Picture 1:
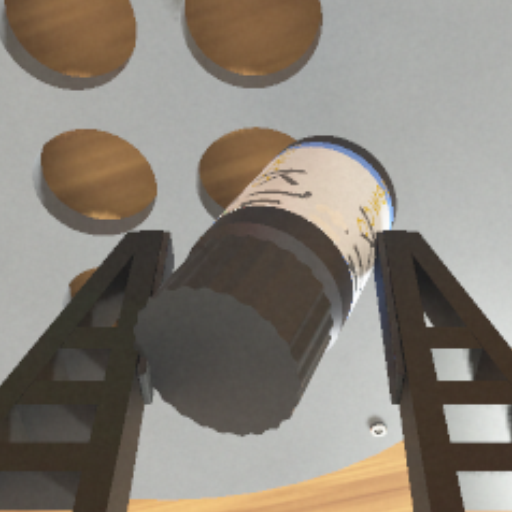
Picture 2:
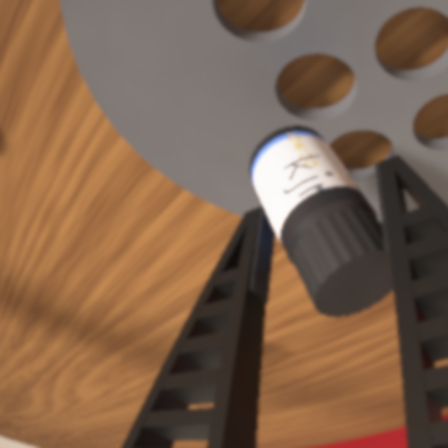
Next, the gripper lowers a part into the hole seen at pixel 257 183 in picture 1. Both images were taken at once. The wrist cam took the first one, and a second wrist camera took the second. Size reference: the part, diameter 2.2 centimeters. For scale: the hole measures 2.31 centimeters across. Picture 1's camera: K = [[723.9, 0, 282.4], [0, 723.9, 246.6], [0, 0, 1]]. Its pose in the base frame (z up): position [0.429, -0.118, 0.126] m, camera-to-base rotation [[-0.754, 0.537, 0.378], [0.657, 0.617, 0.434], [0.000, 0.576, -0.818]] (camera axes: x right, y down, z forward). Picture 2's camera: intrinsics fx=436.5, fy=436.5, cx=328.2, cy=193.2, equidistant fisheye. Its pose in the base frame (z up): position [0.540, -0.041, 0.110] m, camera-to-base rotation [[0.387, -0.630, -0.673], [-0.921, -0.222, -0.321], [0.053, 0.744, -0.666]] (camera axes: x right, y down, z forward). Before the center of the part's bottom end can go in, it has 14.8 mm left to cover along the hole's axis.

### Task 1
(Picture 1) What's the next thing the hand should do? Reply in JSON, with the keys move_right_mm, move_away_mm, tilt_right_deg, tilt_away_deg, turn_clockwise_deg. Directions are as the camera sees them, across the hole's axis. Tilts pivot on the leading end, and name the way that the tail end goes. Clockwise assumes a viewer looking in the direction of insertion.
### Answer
{"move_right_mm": -13.3, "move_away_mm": 6.2, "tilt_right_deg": 20, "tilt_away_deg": 5, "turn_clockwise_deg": 0}
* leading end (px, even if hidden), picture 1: (333, 194)
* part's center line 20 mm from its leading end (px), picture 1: (292, 253)
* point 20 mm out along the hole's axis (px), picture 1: (253, 245)
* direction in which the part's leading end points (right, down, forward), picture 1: [0.35, -0.48, 0.81]
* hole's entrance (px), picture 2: (316, 88)
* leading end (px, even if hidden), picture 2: (286, 156)
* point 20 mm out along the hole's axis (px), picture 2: (318, 134)
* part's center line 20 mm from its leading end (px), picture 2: (313, 203)
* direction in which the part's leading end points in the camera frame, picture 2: [-0.39, -0.62, 0.68]
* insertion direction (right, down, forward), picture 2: [-0.05, -0.74, 0.67]
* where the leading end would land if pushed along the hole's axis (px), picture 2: (287, 122)
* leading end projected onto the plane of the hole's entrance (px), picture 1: (328, 151)
